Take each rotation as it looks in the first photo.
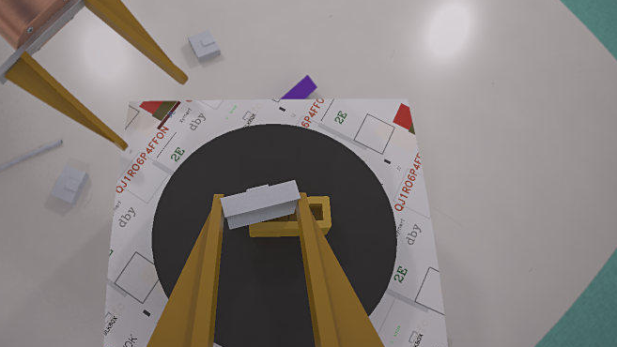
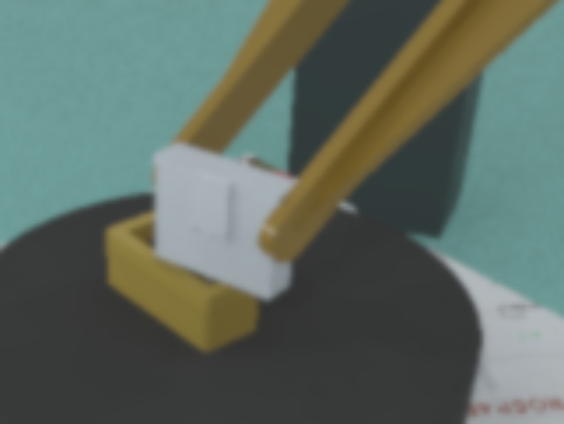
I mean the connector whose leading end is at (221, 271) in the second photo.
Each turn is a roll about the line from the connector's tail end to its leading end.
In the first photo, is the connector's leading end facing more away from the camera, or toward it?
Away
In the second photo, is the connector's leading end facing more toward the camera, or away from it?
Away
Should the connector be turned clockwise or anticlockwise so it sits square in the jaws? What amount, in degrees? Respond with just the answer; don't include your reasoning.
14° clockwise
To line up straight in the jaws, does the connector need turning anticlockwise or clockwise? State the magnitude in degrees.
14° clockwise
